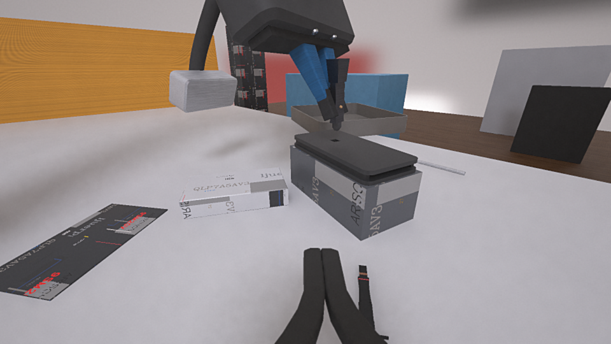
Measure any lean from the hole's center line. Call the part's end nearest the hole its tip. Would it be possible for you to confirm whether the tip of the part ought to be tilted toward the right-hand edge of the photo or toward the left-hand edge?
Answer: It ought to be tilted toward the left-hand edge.
